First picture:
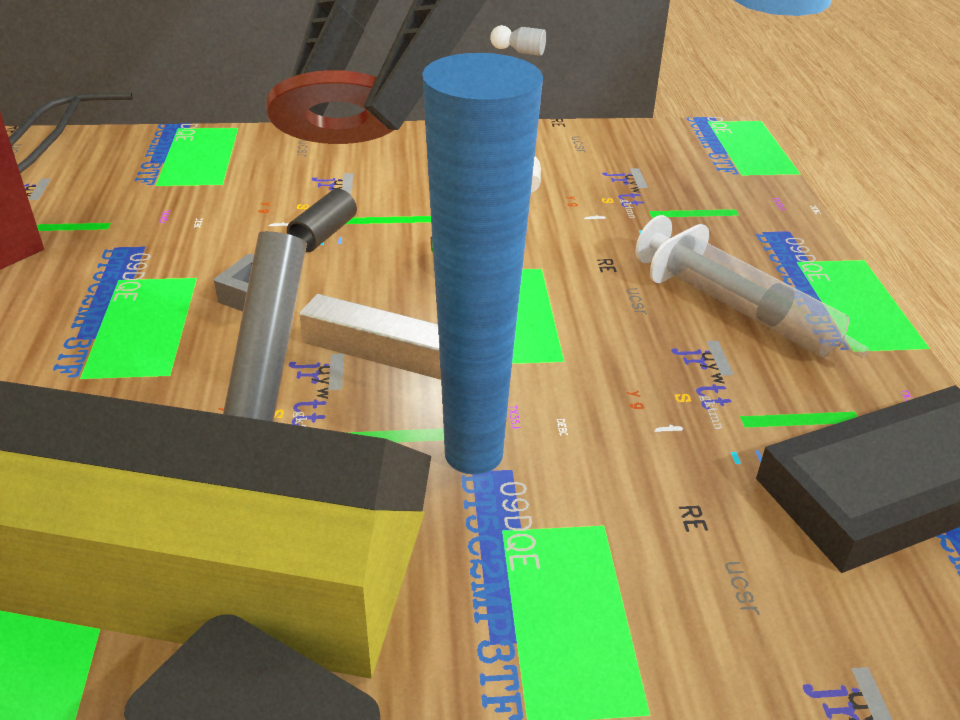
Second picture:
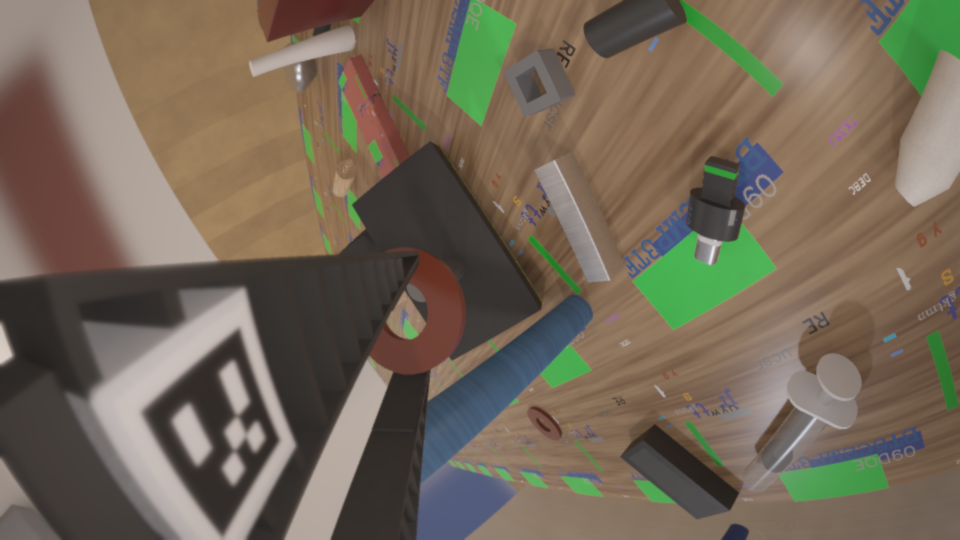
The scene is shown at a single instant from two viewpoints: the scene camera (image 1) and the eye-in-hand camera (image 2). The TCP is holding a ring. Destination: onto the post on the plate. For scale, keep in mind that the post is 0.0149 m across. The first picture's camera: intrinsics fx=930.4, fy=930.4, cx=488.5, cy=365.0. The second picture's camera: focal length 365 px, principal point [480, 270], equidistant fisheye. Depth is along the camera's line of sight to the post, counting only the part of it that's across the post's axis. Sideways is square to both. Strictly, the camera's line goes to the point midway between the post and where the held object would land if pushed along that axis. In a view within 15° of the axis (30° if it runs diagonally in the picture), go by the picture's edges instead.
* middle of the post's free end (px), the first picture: [282, 239]
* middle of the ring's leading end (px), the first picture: [337, 115]
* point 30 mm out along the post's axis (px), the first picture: [300, 146]
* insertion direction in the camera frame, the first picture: [-0.15, 0.98, -0.14]
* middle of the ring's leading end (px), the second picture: [407, 310]
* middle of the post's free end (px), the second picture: [420, 286]
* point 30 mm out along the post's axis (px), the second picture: [394, 301]
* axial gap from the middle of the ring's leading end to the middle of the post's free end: 45.8 mm
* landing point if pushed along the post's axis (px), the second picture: [445, 286]
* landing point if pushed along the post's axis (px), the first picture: [311, 251]
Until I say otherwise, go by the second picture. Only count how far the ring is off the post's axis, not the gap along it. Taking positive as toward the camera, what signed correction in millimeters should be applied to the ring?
-11.0 mm
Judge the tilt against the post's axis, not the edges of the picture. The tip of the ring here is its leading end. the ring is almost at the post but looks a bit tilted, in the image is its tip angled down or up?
its tip is angled down.
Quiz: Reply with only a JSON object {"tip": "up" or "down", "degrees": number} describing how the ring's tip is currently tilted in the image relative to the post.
{"tip": "down", "degrees": 12.6}
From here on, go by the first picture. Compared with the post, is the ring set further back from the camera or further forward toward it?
Further back
